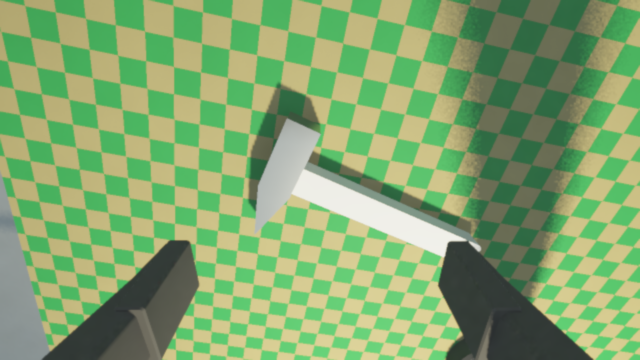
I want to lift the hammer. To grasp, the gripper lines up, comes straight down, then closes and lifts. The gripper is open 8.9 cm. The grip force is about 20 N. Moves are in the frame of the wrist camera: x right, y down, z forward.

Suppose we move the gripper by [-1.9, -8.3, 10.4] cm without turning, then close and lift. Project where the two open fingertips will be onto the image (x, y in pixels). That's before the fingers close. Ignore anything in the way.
[231, 106] and [354, 107]

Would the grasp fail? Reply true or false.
true
